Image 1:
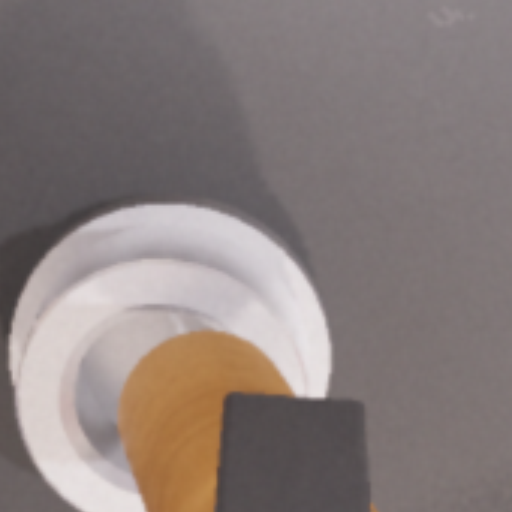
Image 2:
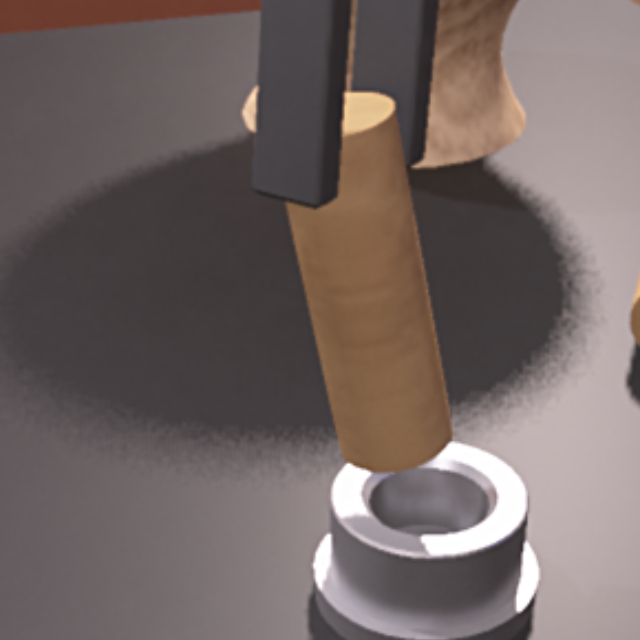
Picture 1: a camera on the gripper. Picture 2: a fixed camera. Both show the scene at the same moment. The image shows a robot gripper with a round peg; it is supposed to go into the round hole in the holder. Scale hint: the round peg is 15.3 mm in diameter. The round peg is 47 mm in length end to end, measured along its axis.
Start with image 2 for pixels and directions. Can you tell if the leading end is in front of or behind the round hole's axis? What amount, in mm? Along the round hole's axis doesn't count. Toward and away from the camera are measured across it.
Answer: 0.1 mm in front
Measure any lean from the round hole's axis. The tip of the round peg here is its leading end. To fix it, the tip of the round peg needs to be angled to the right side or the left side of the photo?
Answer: It needs to be angled to the left side.
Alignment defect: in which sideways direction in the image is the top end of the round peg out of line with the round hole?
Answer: Left
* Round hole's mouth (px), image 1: [162, 402]
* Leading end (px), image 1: [204, 415]
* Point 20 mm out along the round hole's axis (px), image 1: [147, 486]
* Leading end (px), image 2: [396, 440]
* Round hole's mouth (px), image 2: [429, 494]
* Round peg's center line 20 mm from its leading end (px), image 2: [370, 309]
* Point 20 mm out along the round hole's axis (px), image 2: [435, 367]
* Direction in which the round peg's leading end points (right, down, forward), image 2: [0.15, 0.89, 0.44]
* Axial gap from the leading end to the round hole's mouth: 8.6 mm
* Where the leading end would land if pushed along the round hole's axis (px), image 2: [395, 493]
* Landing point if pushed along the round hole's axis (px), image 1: [208, 382]
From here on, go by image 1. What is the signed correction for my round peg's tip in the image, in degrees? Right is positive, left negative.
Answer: 10°
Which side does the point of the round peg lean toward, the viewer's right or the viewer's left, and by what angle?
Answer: The viewer's left, 10°
